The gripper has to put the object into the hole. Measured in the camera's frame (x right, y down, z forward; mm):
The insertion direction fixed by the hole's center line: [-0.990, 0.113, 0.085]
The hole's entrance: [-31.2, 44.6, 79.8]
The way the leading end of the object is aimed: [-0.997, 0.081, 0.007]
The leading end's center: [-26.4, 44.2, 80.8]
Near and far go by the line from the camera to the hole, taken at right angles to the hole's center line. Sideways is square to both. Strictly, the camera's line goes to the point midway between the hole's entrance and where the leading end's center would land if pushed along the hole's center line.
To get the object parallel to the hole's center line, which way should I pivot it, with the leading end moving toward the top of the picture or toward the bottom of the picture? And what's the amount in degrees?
0°
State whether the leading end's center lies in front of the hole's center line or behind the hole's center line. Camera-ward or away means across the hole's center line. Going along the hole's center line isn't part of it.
behind
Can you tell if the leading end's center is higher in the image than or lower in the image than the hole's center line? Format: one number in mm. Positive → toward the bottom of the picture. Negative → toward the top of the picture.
-1
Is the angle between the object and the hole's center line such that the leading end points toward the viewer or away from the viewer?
toward
